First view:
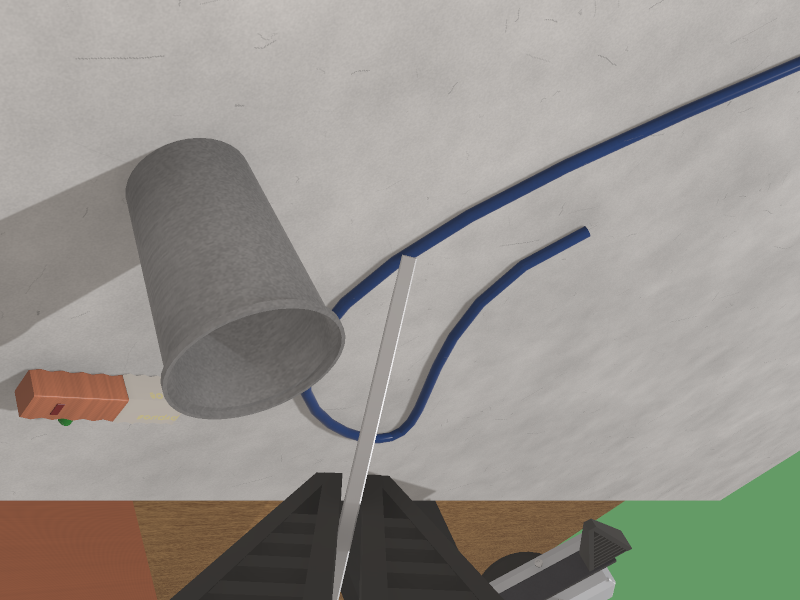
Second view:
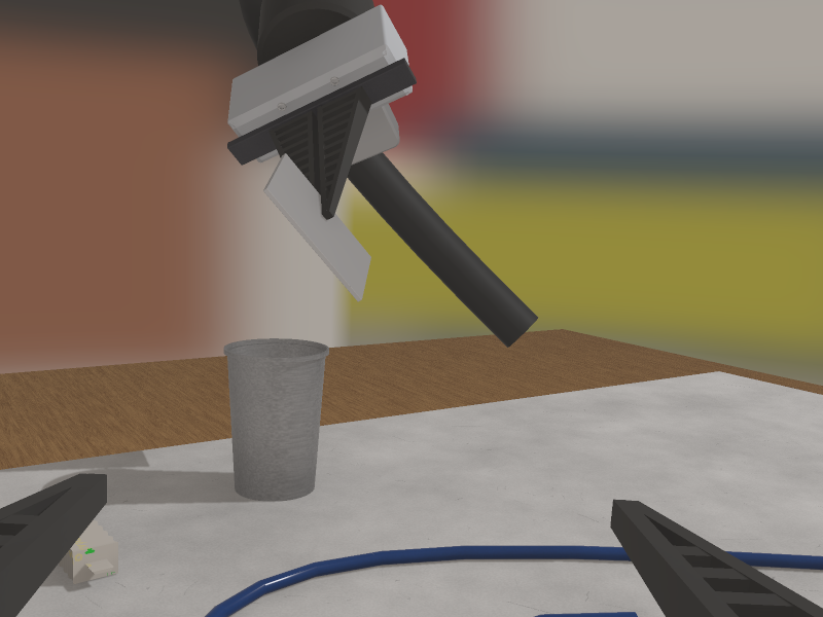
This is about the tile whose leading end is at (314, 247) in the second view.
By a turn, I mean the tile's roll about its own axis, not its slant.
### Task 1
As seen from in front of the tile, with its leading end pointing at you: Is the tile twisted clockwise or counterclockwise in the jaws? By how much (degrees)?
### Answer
counterclockwise, 10°

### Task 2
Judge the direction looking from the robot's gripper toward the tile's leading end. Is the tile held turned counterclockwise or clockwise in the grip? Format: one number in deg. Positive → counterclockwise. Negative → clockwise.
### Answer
-10

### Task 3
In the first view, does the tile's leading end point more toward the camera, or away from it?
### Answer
away

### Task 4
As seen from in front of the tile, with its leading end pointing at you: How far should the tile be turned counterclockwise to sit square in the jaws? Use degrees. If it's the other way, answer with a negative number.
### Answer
-10
